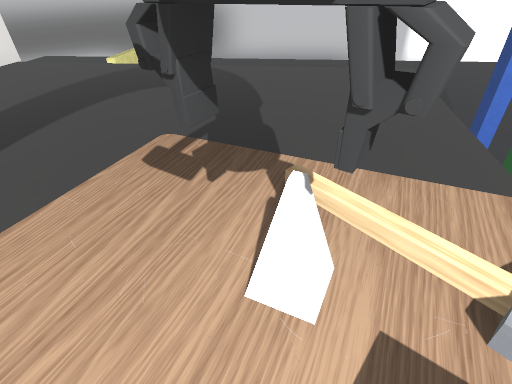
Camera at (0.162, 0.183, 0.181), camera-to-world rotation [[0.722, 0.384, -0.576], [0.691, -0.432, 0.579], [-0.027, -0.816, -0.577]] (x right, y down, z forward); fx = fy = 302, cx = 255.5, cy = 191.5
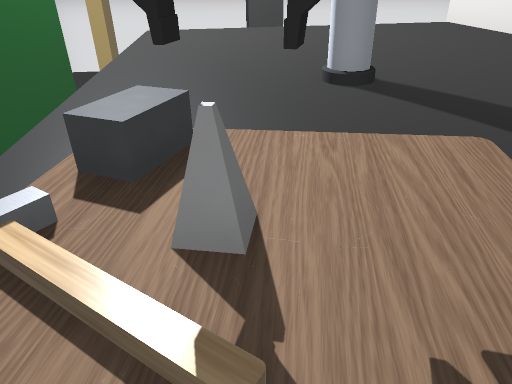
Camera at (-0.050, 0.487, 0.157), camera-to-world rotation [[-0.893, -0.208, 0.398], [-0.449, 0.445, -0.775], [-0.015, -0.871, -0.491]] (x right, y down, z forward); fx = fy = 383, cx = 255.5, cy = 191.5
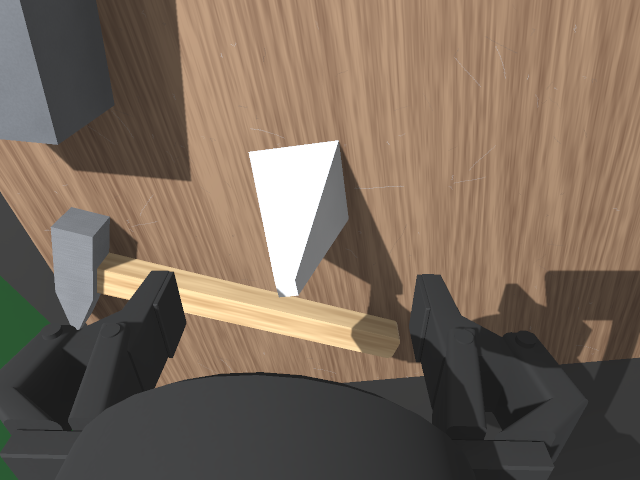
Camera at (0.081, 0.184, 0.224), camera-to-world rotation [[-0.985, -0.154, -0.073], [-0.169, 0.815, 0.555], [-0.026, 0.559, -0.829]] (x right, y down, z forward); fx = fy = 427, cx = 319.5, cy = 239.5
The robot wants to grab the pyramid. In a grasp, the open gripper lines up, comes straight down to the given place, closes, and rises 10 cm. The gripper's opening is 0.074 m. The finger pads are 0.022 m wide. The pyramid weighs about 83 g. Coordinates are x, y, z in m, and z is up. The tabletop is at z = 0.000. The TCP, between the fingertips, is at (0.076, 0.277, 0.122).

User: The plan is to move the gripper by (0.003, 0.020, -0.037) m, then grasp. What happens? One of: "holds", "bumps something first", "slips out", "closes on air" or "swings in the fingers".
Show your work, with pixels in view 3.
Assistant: Open fingertips: (199, 272) and (377, 274)
Their height above the table: 0.085 m
Way in: clear.
The fingers overlap it by 0.006 m from their tips.
Width at the pads: 0.011 m
Once gripped, the pads press on it about 15° from head-on.
Weight: about 83 g
Center of mass: (297, 210), 0.000 m horizontally from the middle of where it's gripped
The pads can hold that.
Answer: holds
